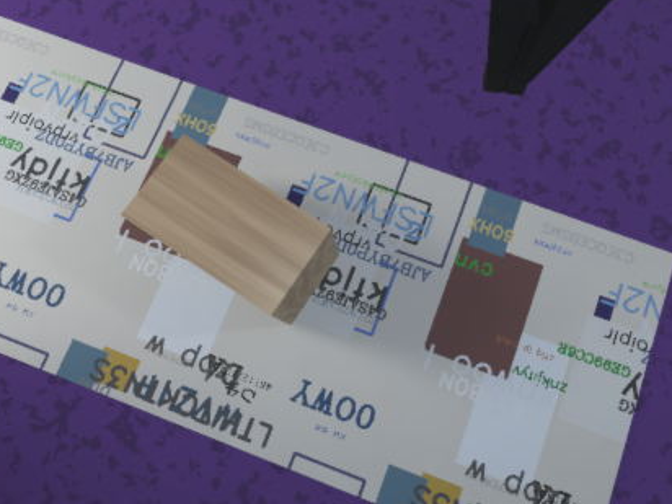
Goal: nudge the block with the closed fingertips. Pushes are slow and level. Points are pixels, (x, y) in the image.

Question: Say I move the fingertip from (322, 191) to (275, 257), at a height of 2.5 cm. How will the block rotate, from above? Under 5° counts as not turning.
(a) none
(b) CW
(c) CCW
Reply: b
